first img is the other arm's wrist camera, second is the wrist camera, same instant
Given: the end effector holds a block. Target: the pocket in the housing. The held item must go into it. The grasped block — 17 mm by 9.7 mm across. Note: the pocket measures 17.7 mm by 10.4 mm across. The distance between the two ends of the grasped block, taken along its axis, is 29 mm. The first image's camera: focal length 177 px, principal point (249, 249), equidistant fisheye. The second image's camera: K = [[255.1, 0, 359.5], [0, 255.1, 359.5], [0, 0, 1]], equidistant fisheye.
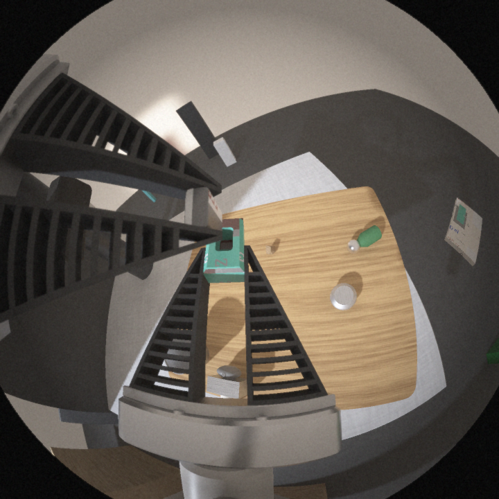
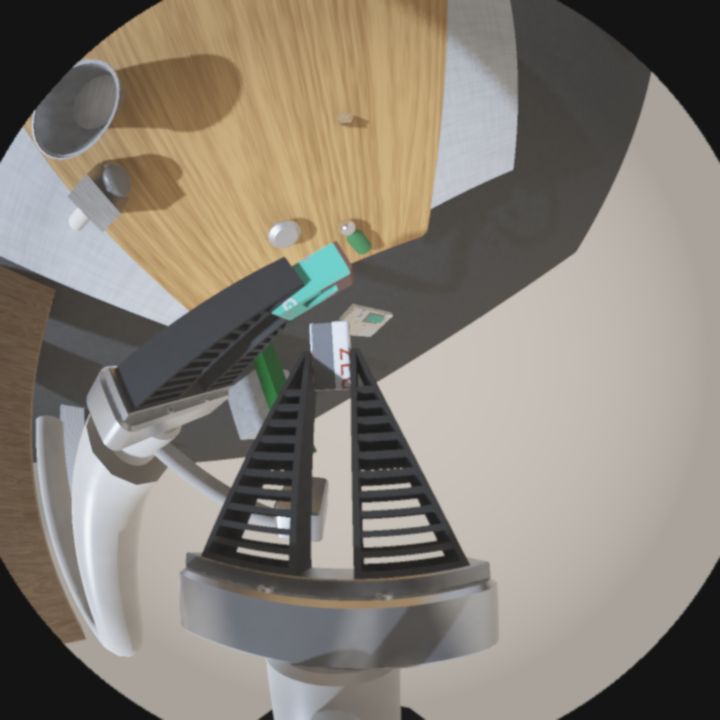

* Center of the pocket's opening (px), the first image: (224, 238)
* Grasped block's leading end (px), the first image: (213, 226)
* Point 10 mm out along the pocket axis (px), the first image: (221, 227)
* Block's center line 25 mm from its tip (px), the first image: (199, 210)
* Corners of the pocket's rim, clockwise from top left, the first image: (217, 228), (233, 227), (232, 250), (214, 251)
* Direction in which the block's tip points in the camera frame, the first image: [0.04, 0.14, 0.99]
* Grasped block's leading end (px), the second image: (330, 323)
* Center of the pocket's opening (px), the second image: (320, 296)
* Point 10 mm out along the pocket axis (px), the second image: (330, 314)
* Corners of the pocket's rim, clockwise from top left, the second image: (301, 304), (335, 284), (338, 289), (306, 308)
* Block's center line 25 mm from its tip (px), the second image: (333, 379)
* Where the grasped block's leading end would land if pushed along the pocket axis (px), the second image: (315, 297)
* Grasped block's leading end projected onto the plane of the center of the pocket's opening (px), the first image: (217, 241)

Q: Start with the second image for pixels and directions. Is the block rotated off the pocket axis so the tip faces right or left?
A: Right

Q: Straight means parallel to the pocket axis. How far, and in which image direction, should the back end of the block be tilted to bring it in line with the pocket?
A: 26.0° to the right

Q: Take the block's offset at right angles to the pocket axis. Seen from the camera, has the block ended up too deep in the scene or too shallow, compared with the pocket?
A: Too shallow

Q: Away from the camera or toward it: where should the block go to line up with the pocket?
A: Away from it

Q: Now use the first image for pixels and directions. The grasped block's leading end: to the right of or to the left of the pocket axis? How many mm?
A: Left, 4.2 mm
